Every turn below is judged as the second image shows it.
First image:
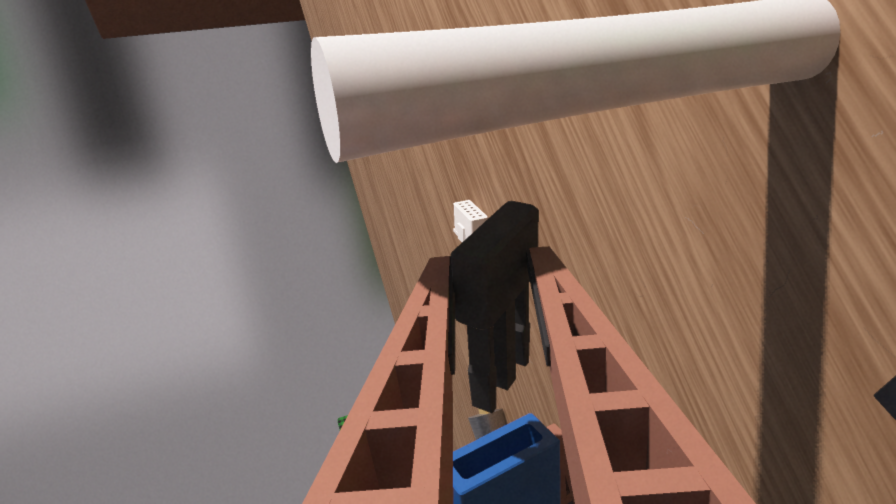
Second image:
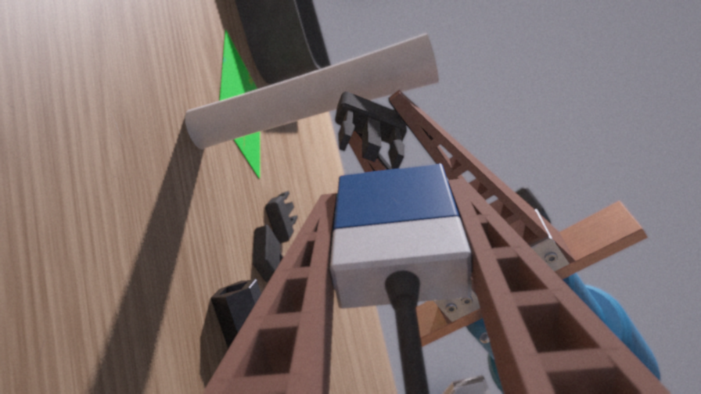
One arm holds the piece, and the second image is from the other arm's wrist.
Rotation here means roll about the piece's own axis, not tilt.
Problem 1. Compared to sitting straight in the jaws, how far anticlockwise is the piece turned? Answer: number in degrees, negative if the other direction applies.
31

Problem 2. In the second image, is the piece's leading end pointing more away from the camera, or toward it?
toward
